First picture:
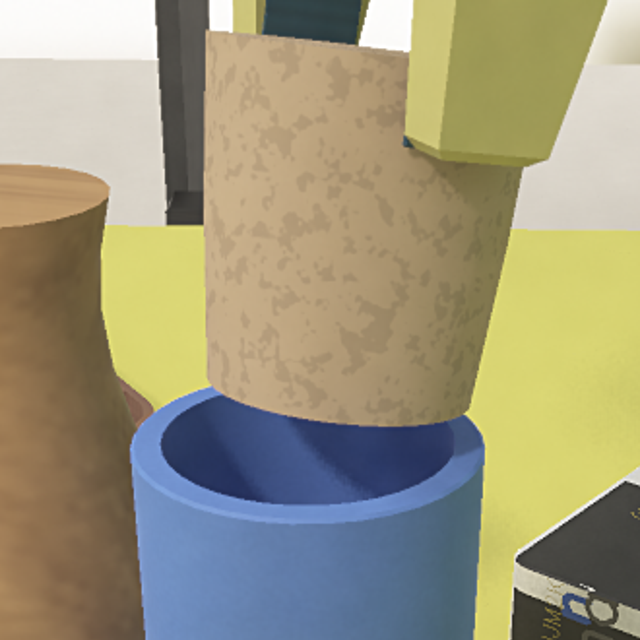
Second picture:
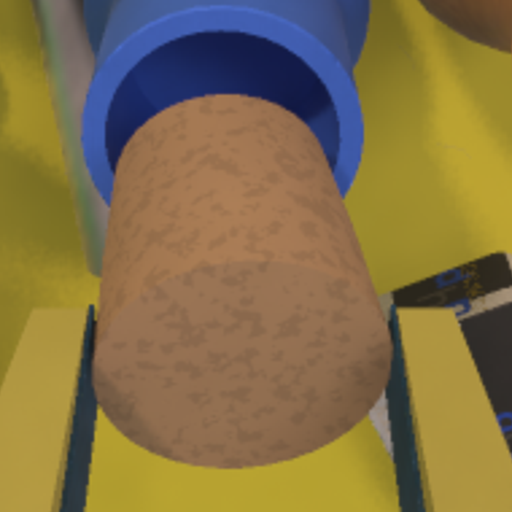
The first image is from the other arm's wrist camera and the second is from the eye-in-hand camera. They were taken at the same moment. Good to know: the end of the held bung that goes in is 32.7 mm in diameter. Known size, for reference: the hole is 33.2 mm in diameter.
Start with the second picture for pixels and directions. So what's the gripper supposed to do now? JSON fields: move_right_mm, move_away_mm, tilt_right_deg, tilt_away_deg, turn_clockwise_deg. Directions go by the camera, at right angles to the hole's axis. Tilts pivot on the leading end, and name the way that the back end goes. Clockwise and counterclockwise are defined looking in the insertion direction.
{"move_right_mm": -0.1, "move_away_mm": -3.8, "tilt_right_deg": -5, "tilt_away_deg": -9, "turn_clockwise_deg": 0}
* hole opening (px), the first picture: (308, 438)
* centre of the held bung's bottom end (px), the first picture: (339, 388)
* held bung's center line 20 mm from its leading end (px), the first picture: (358, 205)
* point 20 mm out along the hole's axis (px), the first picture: (306, 265)
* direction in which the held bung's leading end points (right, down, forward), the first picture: [-0.11, 0.92, 0.37]
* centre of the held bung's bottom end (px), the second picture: (221, 184)
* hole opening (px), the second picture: (222, 142)
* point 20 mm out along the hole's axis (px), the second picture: (220, 213)
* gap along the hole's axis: 5.4 mm
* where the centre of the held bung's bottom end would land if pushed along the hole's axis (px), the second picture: (222, 166)
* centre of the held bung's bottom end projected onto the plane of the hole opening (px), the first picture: (339, 432)
